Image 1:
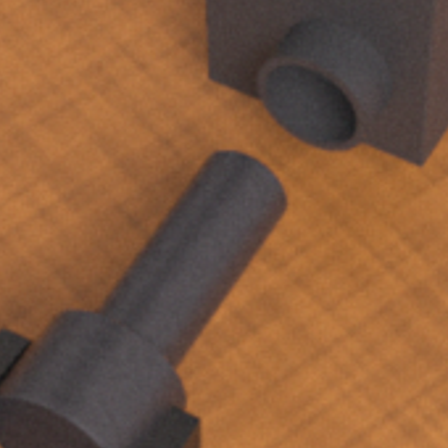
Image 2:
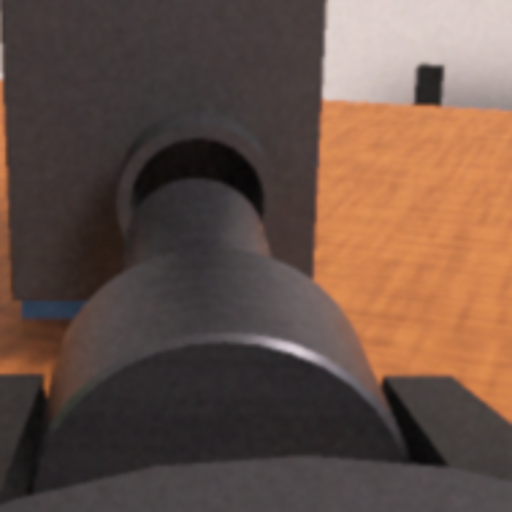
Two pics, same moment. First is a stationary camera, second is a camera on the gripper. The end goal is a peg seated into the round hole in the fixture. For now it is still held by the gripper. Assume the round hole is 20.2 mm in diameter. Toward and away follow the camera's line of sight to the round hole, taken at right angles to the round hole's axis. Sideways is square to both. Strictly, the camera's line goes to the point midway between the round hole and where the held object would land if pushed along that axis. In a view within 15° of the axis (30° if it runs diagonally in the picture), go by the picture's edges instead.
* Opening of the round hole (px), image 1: (311, 105)
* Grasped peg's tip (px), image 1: (248, 181)
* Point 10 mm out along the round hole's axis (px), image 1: (286, 139)
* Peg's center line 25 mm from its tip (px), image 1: (182, 274)
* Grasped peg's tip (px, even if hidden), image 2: (194, 244)
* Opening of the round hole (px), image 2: (197, 204)
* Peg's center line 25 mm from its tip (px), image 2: (201, 310)
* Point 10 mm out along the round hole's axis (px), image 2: (199, 222)
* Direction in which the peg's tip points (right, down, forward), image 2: [0.03, -0.34, 0.94]
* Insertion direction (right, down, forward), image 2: [0.03, -0.34, 0.94]
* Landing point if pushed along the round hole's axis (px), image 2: (190, 199)
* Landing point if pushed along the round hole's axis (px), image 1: (306, 100)
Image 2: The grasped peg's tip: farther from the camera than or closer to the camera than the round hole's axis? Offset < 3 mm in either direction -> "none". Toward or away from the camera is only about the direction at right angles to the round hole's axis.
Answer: none
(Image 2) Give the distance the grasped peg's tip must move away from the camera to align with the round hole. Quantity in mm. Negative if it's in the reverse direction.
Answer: 1
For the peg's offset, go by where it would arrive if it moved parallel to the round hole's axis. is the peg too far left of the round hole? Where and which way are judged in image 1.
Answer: yes
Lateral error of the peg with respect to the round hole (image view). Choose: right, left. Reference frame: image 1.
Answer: Left
